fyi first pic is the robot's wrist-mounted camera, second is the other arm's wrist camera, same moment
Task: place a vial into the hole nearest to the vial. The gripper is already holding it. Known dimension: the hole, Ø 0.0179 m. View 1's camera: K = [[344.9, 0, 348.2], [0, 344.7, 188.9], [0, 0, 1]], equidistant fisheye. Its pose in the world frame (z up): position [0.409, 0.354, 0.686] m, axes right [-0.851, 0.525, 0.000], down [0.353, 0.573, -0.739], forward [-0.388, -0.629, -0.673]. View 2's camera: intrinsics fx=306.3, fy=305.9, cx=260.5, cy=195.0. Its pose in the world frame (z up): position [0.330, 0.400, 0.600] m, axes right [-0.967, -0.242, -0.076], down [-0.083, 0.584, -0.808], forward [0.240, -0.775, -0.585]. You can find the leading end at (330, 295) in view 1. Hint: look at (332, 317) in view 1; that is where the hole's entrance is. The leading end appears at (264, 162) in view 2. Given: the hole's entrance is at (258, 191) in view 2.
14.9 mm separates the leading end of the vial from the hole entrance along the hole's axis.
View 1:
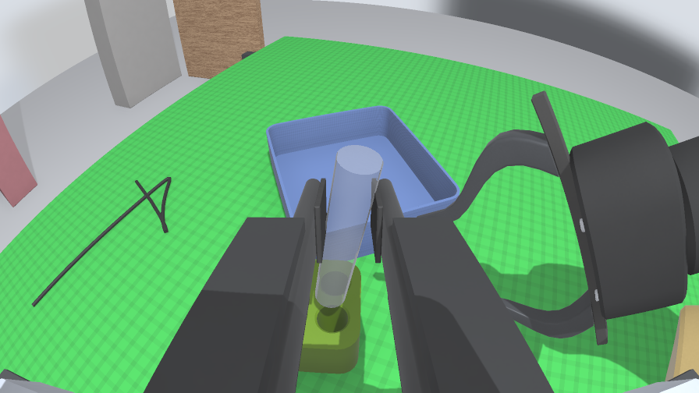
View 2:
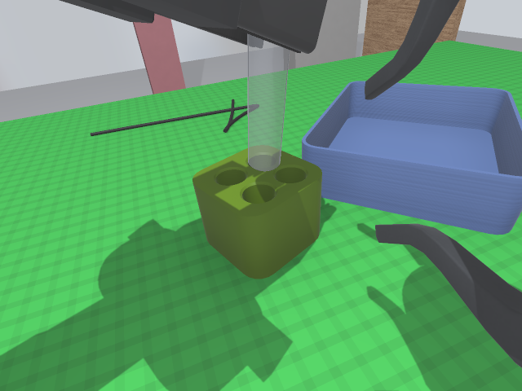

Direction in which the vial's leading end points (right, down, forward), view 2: [-0.03, 0.74, 0.67]
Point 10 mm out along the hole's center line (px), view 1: (331, 309)
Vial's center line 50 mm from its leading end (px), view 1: (342, 238)
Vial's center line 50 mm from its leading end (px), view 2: (268, 62)
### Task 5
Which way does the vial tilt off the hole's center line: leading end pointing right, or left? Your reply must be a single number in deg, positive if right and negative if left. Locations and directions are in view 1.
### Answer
-9
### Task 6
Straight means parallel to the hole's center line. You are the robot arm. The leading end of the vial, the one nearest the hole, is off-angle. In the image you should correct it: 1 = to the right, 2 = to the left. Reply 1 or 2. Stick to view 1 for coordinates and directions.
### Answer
1
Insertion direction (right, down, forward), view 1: [0.00, 0.74, 0.67]
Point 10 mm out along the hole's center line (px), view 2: (257, 176)
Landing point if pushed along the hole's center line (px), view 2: (265, 186)
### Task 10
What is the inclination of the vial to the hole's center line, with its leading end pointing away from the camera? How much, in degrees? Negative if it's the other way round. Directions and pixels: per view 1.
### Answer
+1
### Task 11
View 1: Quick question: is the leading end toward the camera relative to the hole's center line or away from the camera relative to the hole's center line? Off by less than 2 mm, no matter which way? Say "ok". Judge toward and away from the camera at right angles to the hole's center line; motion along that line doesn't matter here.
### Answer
Away
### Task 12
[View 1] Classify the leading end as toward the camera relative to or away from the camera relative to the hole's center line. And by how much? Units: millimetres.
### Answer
Away, 6.3 mm
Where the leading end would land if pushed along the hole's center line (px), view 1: (331, 308)
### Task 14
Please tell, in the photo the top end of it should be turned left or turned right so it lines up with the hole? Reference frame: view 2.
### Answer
left
